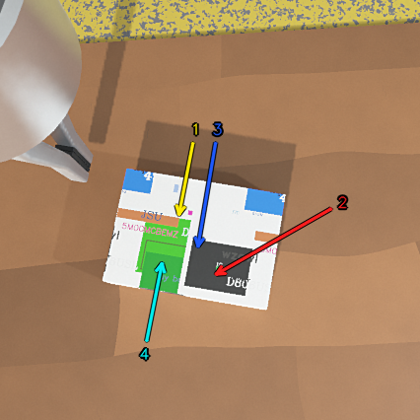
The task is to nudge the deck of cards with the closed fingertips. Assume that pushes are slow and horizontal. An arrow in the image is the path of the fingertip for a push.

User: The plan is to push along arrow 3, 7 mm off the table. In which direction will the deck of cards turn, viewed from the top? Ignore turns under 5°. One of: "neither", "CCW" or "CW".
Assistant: neither
